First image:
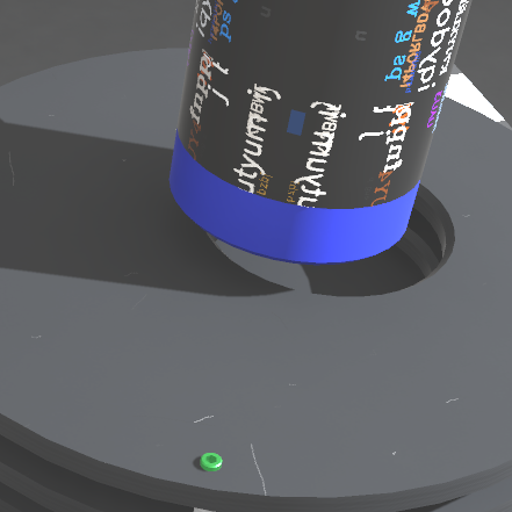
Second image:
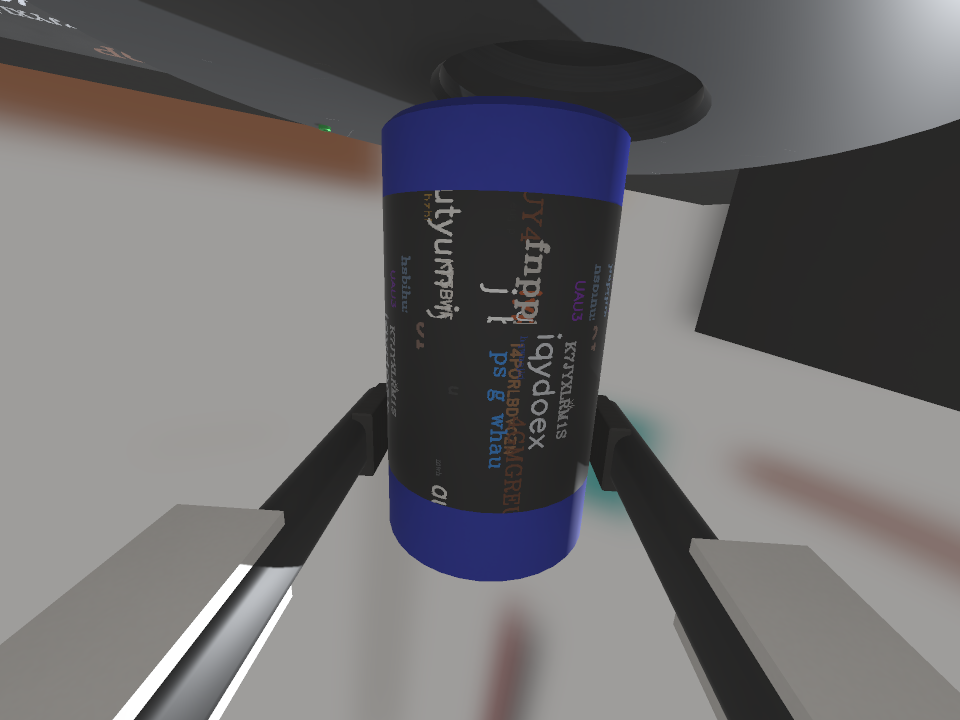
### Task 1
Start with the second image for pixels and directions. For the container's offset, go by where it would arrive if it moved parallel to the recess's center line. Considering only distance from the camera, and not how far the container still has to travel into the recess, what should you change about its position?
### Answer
Move it farther from the camera
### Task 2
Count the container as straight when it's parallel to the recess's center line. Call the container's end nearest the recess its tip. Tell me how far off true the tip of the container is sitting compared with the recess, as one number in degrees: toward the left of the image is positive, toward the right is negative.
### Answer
5°
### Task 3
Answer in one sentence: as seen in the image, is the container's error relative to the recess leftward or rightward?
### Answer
Its error is leftward.
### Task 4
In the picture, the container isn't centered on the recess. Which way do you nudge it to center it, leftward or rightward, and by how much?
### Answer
Rightward, 14.1 mm
